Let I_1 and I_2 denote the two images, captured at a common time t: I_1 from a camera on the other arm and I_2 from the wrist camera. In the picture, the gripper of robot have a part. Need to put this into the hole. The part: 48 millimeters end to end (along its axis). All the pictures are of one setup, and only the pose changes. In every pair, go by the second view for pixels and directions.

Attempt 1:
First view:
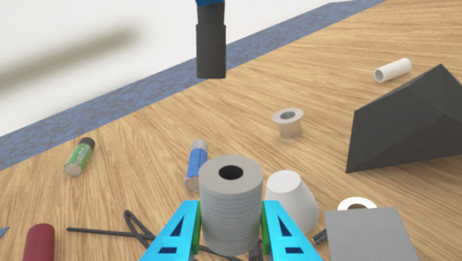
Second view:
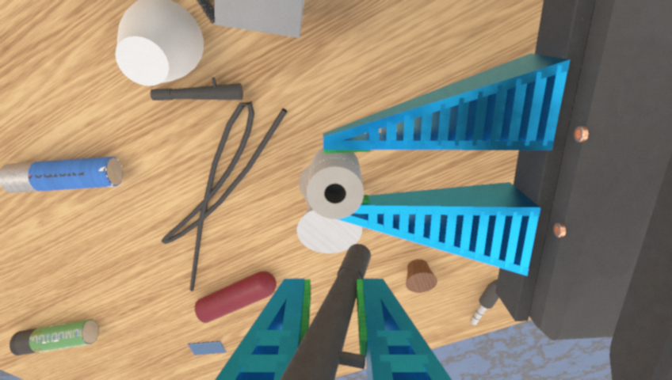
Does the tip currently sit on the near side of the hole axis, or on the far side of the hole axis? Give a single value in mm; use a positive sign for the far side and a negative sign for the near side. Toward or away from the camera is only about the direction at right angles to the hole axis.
4.4
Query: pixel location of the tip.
(359, 253)
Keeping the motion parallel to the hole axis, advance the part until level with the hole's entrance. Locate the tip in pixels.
(354, 205)

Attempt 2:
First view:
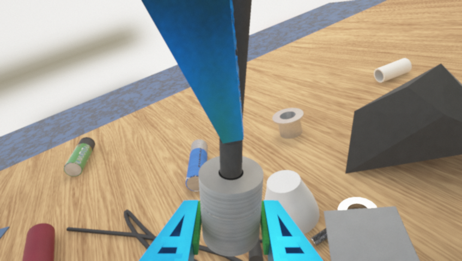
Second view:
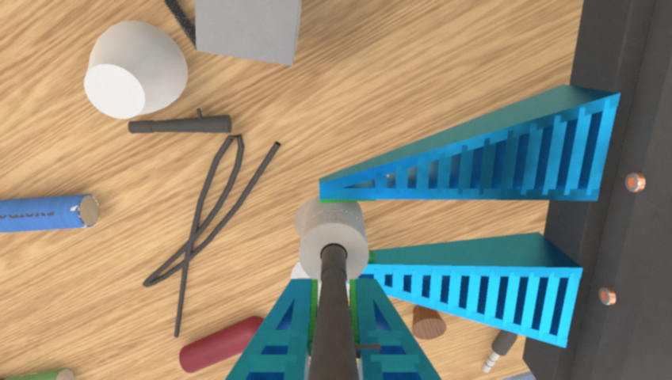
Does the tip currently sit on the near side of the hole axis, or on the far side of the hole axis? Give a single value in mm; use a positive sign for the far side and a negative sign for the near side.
0.0
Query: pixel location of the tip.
(333, 255)
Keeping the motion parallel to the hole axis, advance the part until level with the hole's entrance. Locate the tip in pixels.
(333, 255)
